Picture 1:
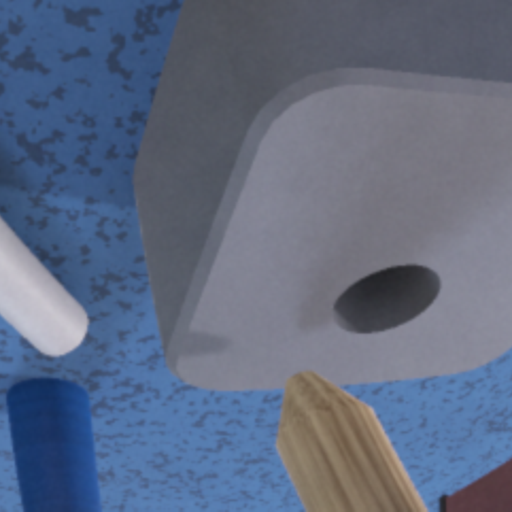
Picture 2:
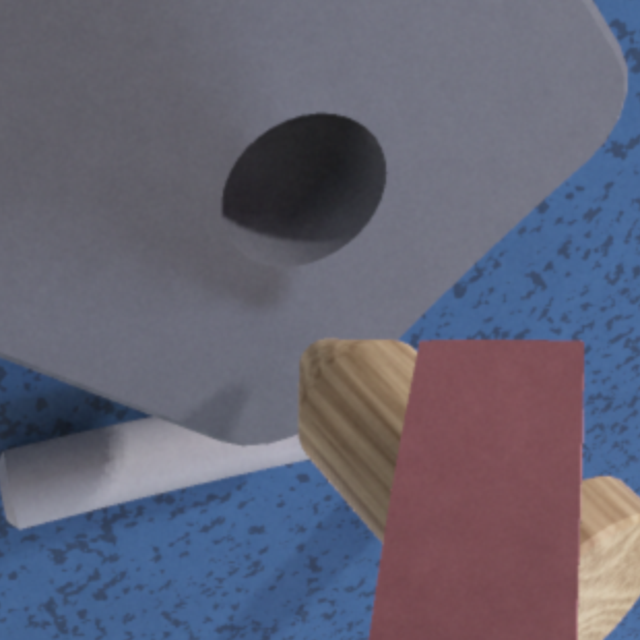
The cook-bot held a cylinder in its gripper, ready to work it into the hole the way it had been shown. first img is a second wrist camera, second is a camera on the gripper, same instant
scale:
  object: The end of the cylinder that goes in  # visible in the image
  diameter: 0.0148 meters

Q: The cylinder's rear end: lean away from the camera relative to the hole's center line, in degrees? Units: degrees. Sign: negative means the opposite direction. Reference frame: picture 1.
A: 9
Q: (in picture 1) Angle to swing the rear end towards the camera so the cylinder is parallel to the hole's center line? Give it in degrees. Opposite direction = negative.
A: 9
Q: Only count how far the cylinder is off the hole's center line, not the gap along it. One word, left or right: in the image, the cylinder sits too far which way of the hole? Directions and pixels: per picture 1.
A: left
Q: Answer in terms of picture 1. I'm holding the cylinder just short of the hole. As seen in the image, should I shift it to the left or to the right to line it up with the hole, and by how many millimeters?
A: To the right, 16.1 mm
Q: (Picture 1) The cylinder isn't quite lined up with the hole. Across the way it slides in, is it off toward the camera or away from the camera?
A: away
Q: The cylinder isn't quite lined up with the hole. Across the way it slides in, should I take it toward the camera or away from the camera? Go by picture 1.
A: toward
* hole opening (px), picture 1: (387, 300)
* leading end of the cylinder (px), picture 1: (300, 378)
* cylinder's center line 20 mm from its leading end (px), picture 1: (358, 496)
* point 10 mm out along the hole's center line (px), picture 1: (411, 354)
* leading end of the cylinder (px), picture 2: (318, 357)
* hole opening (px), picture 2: (306, 193)
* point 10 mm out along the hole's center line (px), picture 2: (341, 243)
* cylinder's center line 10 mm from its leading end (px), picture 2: (369, 411)
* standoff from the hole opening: 5.8 mm
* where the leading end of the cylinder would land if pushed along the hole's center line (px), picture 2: (300, 326)
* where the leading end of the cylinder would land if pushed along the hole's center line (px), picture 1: (289, 346)
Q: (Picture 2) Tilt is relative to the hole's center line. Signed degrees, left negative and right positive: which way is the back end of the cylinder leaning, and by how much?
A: +10°
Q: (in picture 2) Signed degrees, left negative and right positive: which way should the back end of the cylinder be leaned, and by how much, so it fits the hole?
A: -10°
